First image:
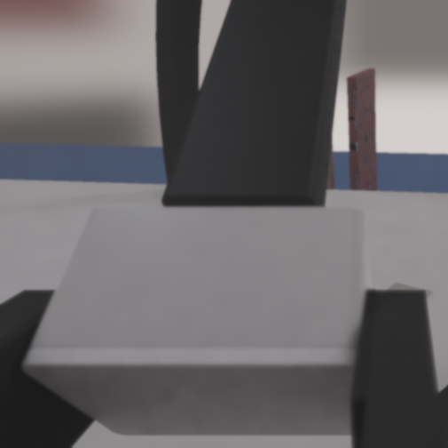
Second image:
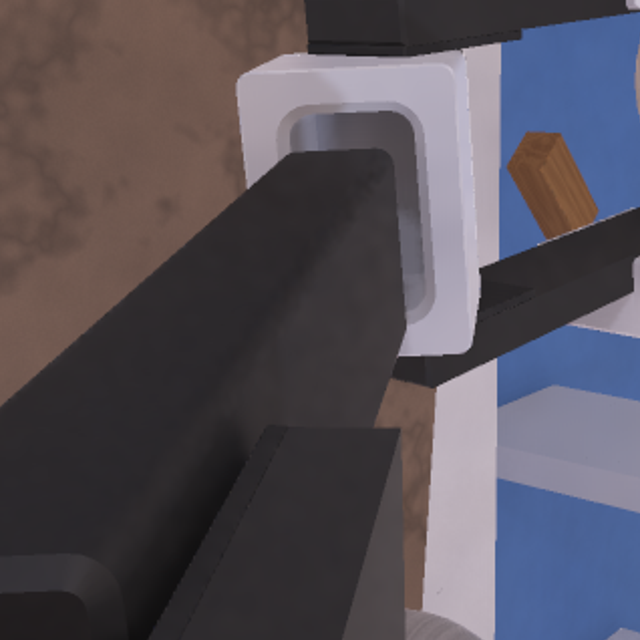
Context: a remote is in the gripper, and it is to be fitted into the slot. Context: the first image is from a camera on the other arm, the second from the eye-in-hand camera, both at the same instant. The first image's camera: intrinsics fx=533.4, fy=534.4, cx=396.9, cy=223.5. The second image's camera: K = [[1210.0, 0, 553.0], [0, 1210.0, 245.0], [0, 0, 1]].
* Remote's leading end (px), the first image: [243, 226]
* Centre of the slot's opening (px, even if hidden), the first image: [248, 260]
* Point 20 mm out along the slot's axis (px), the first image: [263, 184]
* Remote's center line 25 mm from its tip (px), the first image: [262, 142]
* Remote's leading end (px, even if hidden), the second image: [345, 246]
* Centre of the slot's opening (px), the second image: [357, 217]
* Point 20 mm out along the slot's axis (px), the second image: [337, 249]
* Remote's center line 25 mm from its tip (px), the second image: [317, 293]
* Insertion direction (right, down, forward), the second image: [-0.01, -0.25, 0.97]
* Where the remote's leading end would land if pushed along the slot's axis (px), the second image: [354, 233]
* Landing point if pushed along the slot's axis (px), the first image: [236, 262]

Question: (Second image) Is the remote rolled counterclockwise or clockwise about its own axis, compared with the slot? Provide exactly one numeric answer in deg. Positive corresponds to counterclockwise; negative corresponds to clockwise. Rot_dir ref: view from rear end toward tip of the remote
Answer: 0

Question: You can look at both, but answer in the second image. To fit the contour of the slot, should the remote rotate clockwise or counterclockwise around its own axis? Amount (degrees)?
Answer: 0°

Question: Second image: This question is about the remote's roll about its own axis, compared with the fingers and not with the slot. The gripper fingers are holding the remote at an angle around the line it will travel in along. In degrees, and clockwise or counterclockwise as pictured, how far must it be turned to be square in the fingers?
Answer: 3 degrees, clockwise

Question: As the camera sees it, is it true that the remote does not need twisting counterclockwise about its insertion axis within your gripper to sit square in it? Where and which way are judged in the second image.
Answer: Yes

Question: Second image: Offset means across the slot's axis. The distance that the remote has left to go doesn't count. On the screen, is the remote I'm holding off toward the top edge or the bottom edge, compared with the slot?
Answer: bottom

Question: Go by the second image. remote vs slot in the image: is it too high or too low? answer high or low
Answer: low

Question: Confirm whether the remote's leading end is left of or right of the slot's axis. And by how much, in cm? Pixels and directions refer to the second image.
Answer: 0.06 cm left

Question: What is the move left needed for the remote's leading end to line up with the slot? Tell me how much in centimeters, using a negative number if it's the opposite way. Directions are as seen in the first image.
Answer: -0.21

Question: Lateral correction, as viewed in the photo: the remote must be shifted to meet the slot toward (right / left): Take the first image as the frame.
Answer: Right
